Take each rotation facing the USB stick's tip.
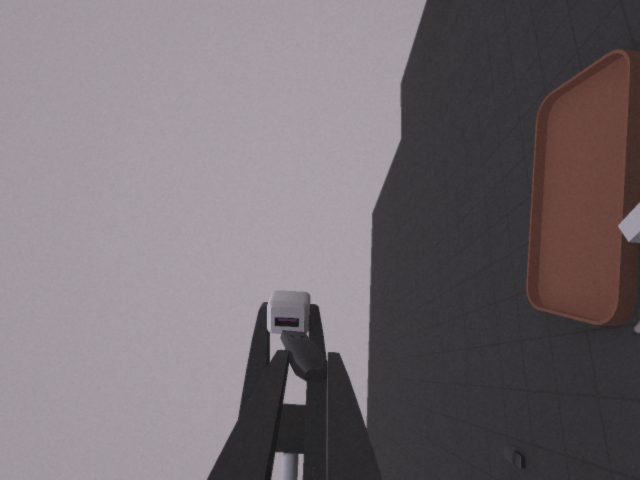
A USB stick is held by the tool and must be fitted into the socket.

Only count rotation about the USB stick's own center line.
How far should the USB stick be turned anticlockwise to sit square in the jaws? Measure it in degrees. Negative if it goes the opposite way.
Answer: -14
